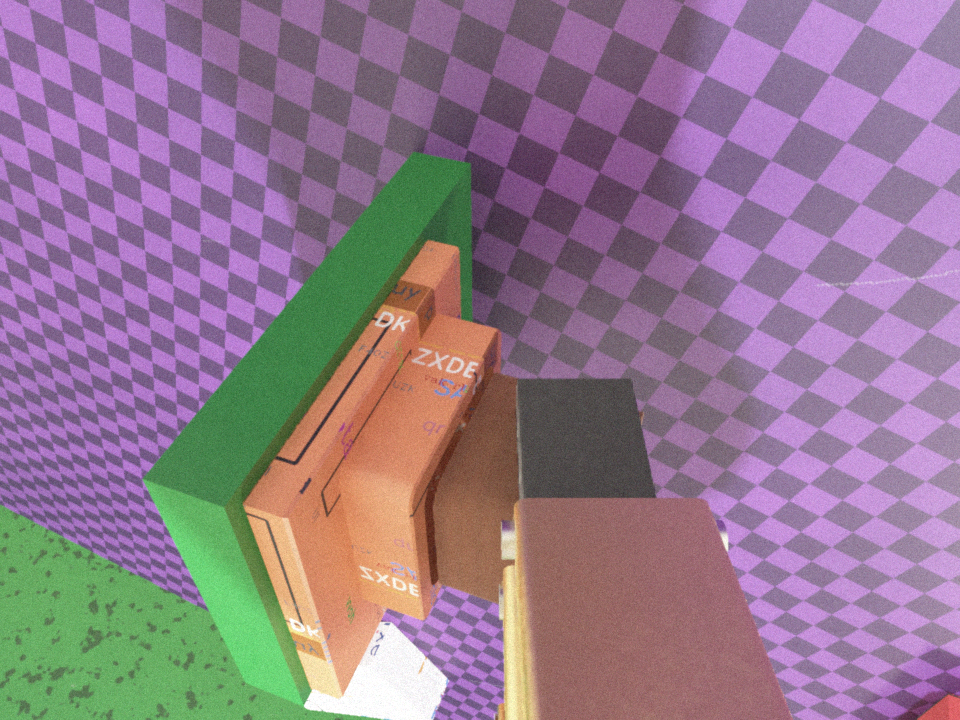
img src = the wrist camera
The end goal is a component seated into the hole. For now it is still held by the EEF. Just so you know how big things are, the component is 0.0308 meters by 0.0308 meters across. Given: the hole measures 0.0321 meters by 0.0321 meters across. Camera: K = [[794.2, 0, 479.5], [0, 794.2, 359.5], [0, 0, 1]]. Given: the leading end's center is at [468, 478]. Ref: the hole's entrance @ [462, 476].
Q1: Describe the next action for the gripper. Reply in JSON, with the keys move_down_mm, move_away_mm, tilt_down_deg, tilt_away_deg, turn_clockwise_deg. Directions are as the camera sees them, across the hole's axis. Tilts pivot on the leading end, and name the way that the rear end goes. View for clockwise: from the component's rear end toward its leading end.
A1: {"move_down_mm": -0.1, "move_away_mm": -0.3, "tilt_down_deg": 0, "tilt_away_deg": 0, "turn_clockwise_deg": 0}
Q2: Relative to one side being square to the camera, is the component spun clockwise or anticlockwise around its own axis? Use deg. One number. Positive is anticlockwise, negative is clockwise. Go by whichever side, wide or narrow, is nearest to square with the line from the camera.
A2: -34.1
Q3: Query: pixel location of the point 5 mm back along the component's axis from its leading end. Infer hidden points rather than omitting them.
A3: [494, 486]
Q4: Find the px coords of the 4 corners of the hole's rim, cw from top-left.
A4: [494, 355], [492, 463], [431, 595], [422, 493]
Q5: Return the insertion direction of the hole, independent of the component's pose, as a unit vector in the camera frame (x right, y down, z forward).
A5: [-0.94, -0.25, 0.25]
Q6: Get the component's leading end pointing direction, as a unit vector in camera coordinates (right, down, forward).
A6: [-0.94, -0.25, 0.25]
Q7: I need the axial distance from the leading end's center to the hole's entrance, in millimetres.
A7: 1.1 mm
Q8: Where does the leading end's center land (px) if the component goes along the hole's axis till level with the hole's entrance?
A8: [463, 476]
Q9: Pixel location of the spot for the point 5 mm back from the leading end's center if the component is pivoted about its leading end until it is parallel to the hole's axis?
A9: [494, 486]
